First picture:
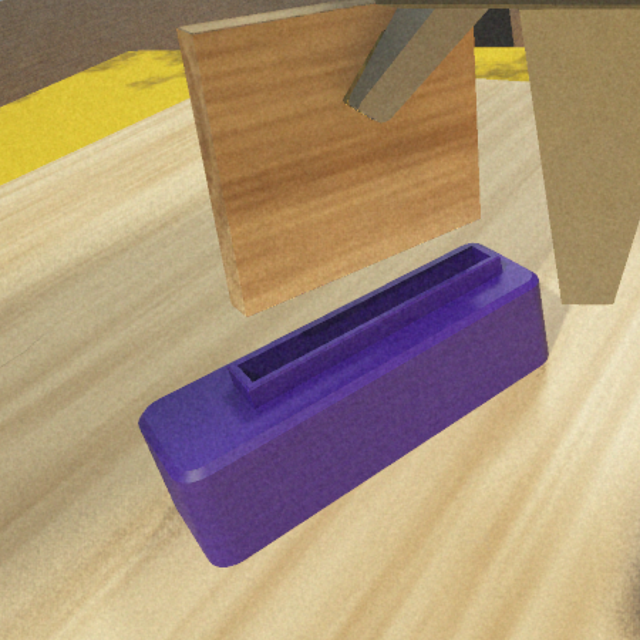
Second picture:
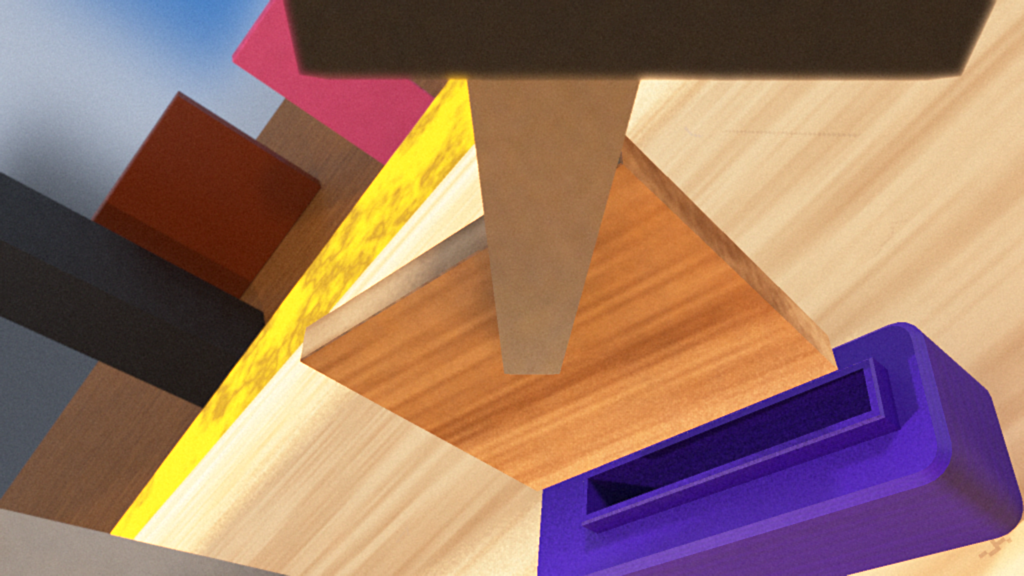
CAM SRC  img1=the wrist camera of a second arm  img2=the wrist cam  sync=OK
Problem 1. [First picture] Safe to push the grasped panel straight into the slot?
Not yet. Tilt the grasped panel's rear end 6.5° left, pivoting on its leading end. Twist it 4.1° clockwise, as seen from its rear end. Move the grasped panel 1.2 mm left. Then guide it straight in.
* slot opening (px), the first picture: [374, 306]
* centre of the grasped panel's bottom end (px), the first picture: [368, 257]
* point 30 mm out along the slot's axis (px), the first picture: [340, 174]
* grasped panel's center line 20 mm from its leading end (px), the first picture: [358, 164]
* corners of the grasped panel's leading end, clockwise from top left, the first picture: [231, 305], [463, 210], [480, 219], [246, 318]
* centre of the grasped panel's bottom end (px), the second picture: [670, 420]
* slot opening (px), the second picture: [710, 448]
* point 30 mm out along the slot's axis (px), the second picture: [580, 368]
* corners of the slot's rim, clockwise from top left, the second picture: [587, 478], [863, 367], [871, 410], [586, 515]
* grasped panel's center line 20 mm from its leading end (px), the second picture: [591, 364]
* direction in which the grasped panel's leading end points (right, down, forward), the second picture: [0.66, 0.48, 0.57]
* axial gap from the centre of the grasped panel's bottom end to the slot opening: 11.3 mm
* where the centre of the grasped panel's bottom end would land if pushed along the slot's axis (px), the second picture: [716, 449]
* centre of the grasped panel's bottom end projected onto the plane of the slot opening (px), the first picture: [380, 304]
